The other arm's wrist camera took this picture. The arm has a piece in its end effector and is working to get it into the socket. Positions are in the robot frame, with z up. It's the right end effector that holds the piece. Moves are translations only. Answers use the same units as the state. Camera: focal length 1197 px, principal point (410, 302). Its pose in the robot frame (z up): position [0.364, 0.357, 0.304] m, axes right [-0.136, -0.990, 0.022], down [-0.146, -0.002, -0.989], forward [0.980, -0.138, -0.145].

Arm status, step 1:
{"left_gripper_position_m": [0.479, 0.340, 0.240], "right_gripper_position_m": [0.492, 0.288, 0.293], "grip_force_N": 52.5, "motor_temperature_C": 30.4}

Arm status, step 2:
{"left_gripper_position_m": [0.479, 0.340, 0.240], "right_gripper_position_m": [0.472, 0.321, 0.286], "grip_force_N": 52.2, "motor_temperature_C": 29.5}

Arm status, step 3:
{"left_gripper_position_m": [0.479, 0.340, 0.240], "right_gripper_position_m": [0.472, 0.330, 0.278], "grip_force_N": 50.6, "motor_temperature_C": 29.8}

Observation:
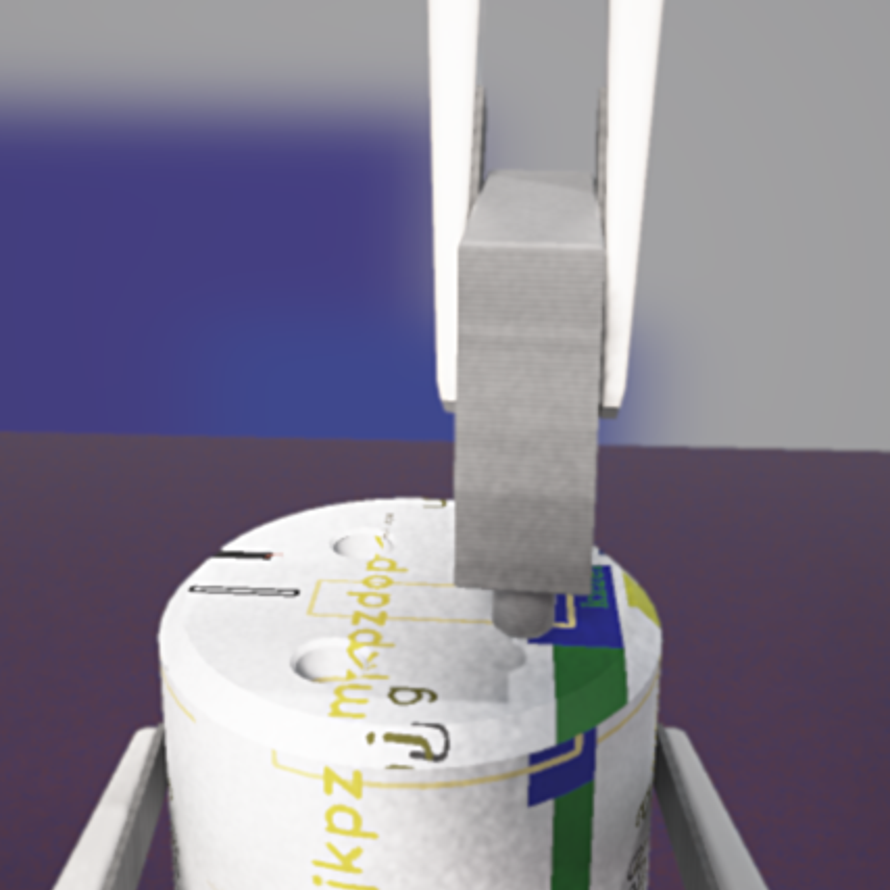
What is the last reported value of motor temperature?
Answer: 29.8 C

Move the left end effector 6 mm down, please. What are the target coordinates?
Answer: [0.479, 0.340, 0.234]

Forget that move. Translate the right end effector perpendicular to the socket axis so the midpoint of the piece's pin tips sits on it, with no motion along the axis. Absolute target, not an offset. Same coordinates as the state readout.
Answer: [0.474, 0.348, 0.278]
